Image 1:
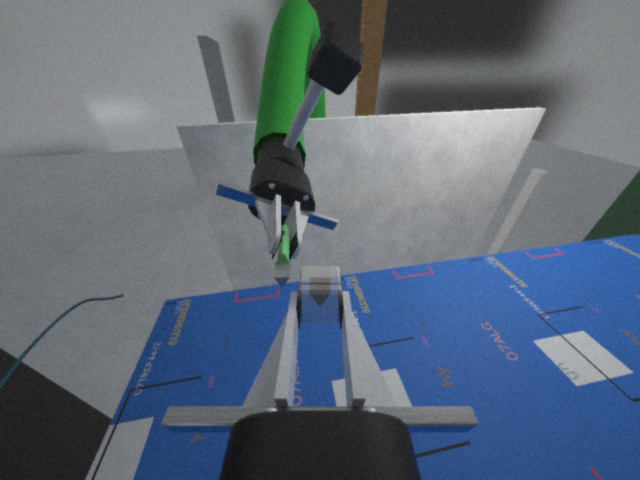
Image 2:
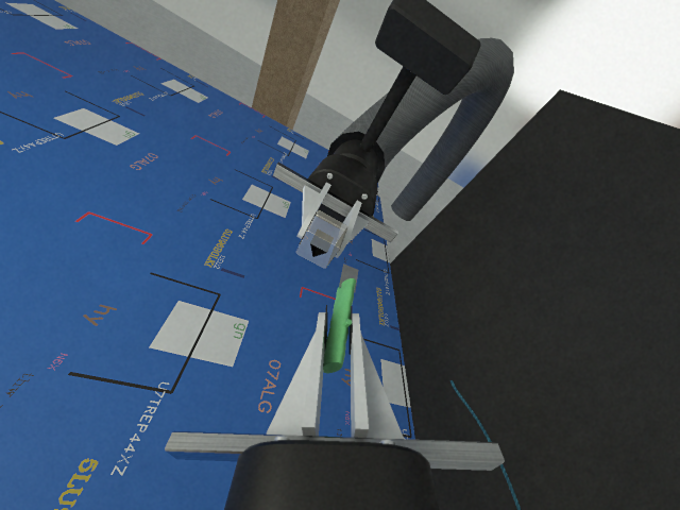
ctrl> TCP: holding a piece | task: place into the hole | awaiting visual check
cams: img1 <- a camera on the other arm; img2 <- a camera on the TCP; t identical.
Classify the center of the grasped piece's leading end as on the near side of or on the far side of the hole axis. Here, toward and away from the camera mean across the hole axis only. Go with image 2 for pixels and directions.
far side

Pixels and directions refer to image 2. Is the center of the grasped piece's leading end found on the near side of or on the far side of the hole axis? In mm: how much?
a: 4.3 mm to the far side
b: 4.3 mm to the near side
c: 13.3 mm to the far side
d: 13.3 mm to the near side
a

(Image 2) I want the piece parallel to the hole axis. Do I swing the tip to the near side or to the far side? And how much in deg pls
far side, 1°

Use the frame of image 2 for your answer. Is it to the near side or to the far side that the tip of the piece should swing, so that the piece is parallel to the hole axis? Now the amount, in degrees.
far side, 1°

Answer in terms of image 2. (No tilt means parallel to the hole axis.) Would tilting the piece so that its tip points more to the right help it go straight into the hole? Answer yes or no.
yes

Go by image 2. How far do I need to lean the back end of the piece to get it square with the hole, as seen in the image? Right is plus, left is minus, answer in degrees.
-6°
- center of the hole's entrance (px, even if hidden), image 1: [319, 281]
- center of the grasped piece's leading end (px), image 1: [282, 280]
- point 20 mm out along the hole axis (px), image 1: [319, 263]
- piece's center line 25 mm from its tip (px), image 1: [283, 259]
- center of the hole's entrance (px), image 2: [316, 251]
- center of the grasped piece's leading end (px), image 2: [349, 269]
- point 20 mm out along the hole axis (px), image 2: [306, 274]
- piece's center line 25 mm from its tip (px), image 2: [343, 301]
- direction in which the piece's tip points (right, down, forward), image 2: [0.16, -0.74, 0.66]
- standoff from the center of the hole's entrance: 0.7 mm
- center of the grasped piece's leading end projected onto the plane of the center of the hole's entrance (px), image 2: [349, 268]
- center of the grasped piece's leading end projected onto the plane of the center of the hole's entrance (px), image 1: [281, 281]

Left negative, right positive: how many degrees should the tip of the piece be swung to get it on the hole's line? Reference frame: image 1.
-6°

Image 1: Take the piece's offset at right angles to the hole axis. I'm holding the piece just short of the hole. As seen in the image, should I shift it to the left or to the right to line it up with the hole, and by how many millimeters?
To the right, 24.3 mm
